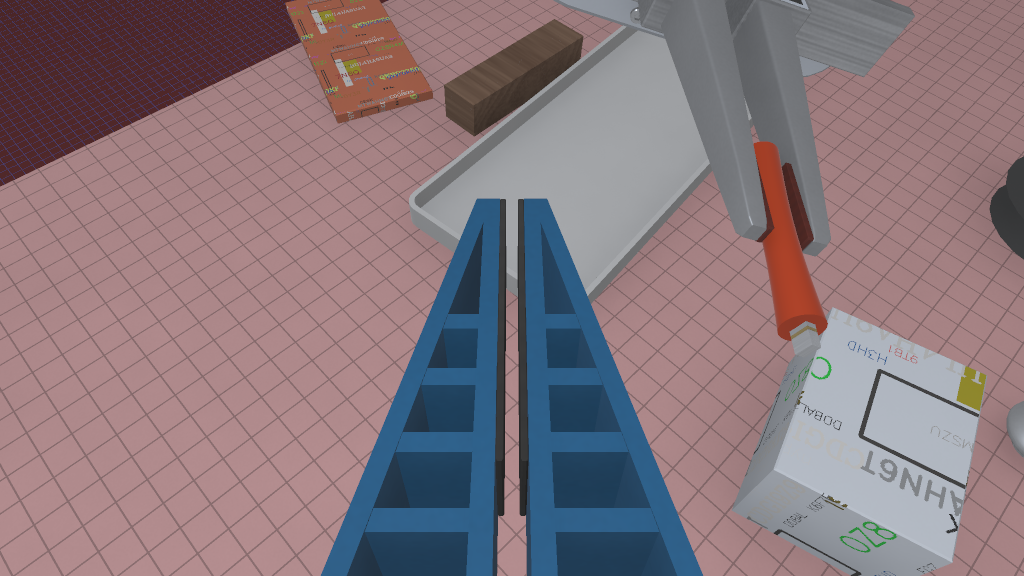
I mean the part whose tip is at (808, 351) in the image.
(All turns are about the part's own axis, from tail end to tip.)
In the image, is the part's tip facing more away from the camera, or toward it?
Toward
